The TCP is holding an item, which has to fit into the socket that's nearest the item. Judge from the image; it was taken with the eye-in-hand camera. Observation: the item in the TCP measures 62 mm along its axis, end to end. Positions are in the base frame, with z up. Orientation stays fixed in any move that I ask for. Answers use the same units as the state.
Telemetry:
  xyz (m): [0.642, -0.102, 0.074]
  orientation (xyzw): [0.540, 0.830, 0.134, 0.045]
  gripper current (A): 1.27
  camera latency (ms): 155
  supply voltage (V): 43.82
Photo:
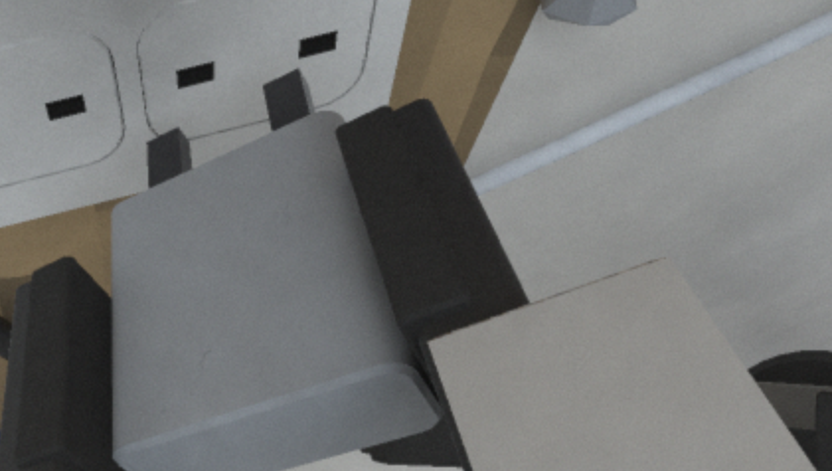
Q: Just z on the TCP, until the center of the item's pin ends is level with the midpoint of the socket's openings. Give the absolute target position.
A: [0.642, -0.102, 0.064]
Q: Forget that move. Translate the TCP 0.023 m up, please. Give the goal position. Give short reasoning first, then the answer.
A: Now at [0.642, -0.102, 0.074]
Move by [0.000, 0.000, 0.023]
x: 0.642 + 0.000 = 0.642
y: -0.102 + 0.000 = -0.102
z: 0.074 + 0.023 = 0.097
So: [0.642, -0.102, 0.097]
